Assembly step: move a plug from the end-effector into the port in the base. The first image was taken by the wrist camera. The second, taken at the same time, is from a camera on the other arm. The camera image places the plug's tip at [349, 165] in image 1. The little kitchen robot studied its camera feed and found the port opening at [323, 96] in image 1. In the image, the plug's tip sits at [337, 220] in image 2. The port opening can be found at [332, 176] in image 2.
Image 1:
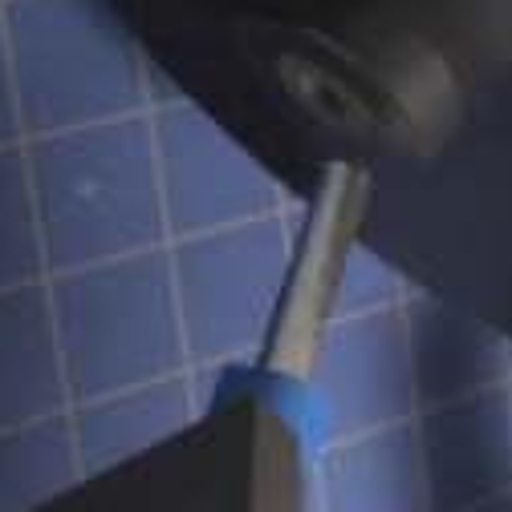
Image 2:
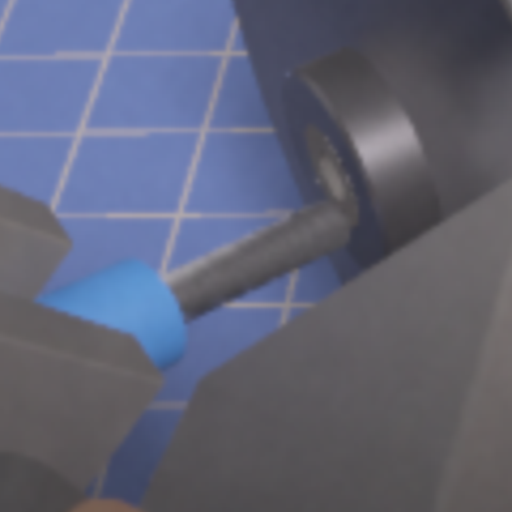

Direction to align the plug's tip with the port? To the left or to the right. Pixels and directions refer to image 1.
left
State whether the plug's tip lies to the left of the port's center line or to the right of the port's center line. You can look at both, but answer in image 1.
right
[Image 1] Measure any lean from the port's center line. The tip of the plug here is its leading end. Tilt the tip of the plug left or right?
Right
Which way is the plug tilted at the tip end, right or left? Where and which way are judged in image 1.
Left
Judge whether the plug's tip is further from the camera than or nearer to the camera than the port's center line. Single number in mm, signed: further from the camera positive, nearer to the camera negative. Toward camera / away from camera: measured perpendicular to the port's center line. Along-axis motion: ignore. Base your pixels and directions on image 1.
2
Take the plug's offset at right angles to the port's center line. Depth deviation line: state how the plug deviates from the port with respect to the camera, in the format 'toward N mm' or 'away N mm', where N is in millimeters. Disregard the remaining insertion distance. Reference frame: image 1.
away 2 mm
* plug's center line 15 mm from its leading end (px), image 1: [289, 347]
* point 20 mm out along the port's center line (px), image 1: [155, 296]
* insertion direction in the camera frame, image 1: [0.62, -0.74, 0.25]
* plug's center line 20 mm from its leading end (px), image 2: [125, 323]
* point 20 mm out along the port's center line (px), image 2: [94, 277]
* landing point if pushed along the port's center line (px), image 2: [362, 209]
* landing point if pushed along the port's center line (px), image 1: [366, 144]
